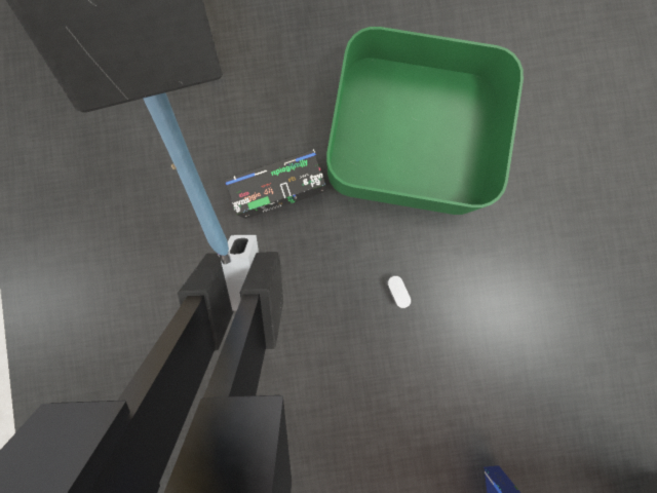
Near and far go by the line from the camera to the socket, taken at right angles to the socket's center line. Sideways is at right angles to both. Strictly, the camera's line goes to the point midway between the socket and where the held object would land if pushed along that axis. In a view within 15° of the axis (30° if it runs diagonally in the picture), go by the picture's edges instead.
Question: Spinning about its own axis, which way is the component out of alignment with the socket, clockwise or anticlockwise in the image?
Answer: It's out anticlockwise.
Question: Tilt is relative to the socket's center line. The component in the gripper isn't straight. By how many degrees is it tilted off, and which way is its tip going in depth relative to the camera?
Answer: 15°, tip away from the camera
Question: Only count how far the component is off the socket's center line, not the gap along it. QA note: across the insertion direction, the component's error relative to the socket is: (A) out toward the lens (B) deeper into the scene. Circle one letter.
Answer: A
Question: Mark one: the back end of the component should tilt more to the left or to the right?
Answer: right
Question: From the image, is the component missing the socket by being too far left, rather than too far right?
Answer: Yes
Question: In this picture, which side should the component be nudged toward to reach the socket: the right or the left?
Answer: It should be nudged toward the right.
